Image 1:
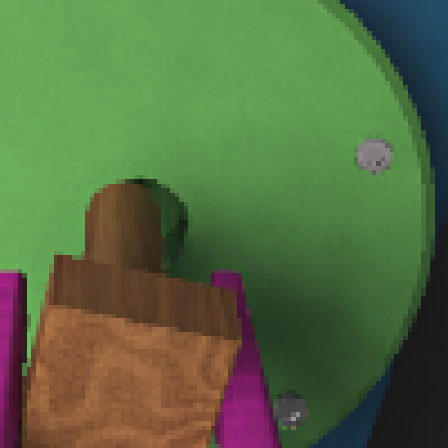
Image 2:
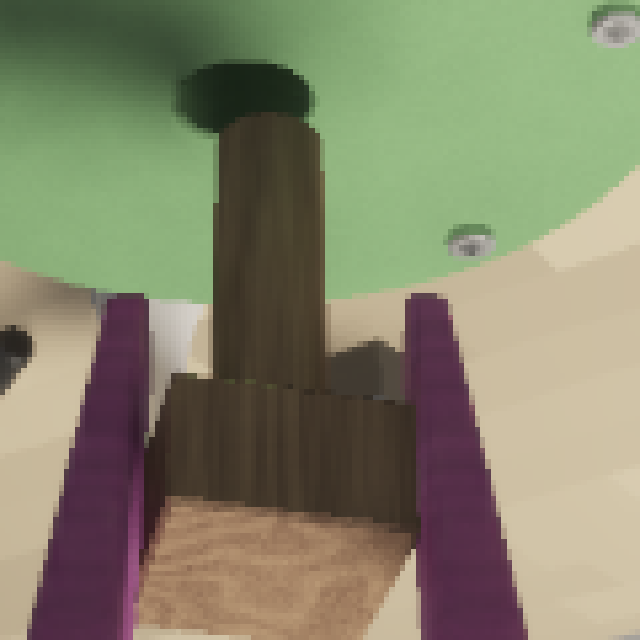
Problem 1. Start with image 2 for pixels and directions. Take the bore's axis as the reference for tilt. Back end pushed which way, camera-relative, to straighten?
Away from the camera.

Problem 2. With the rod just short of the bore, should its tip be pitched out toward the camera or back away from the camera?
Out toward the camera

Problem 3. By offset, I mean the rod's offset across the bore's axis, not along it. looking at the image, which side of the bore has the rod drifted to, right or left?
right

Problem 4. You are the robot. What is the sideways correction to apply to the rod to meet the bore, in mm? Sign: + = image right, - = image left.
-2 mm

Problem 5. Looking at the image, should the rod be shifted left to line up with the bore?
Yes

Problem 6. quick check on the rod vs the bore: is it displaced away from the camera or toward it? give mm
away from the camera, 3 mm

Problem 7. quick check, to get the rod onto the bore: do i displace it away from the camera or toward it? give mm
toward the camera, 3 mm
